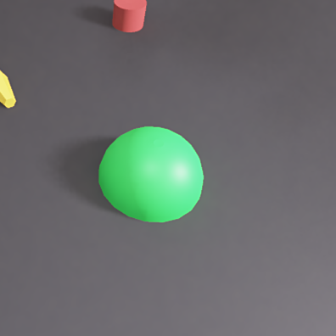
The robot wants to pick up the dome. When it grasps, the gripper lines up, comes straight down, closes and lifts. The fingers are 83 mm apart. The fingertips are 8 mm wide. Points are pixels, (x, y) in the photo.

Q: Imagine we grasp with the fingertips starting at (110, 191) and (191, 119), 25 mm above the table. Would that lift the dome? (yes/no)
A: no
